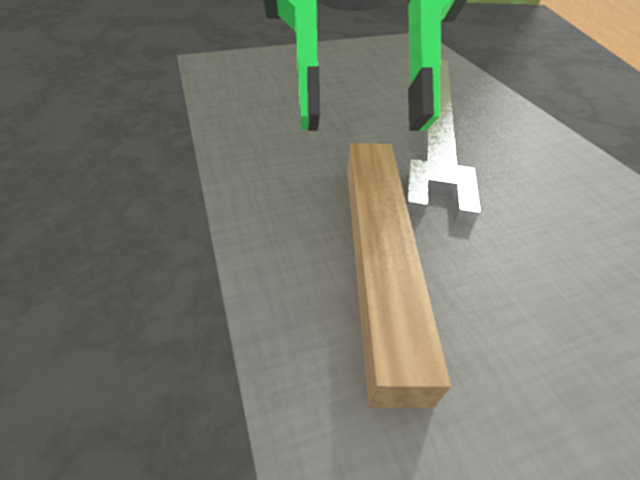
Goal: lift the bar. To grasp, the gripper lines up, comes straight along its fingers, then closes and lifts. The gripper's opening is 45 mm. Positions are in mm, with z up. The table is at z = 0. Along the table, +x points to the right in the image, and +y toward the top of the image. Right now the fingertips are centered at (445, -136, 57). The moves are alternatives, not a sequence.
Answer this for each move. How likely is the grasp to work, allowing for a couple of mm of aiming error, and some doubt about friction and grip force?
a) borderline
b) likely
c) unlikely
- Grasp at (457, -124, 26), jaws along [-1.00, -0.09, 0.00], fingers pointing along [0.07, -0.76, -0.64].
a
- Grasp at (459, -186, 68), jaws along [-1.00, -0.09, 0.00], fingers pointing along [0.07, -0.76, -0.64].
c
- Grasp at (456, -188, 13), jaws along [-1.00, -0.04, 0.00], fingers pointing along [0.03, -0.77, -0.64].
b
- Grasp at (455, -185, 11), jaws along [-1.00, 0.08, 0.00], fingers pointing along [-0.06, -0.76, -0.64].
b
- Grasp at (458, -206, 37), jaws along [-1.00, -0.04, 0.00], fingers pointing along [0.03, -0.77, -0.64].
c
